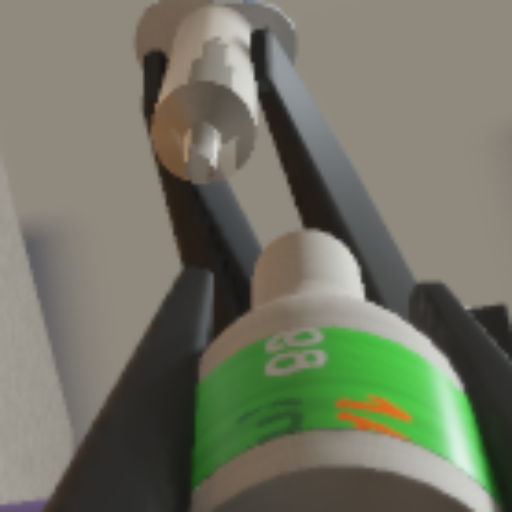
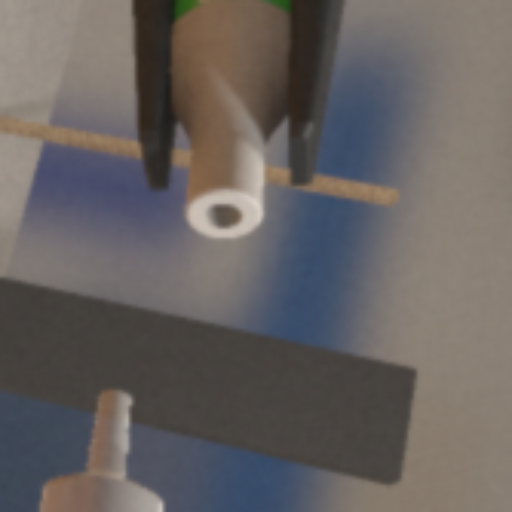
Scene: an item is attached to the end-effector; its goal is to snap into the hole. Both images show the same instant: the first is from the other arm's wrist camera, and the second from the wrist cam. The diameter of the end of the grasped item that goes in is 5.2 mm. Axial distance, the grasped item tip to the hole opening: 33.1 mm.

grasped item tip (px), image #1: (198, 170)
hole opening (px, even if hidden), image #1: (306, 281)
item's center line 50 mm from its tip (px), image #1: (212, 68)
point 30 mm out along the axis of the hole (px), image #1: (296, 188)
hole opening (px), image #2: (223, 216)
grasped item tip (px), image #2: (115, 397)
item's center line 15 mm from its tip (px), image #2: (103, 495)
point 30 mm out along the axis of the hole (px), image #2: (212, 378)
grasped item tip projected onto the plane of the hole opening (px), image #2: (138, 221)
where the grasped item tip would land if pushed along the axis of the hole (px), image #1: (182, 267)
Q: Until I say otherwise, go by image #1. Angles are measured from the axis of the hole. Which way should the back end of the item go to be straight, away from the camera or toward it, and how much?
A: Away from the camera, 3 degrees.
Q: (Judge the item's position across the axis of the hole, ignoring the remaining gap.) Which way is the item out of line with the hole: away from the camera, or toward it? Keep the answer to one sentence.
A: It is out of line toward the camera.
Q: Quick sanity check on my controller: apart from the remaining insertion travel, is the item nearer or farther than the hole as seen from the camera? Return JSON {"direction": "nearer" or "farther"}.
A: {"direction": "nearer"}
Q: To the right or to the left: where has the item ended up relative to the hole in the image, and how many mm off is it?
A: To the left, 13 mm
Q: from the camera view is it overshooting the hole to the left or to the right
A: to the left
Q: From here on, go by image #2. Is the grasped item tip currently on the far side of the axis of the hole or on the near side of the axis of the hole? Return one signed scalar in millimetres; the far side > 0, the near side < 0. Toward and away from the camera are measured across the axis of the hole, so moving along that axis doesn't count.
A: 3
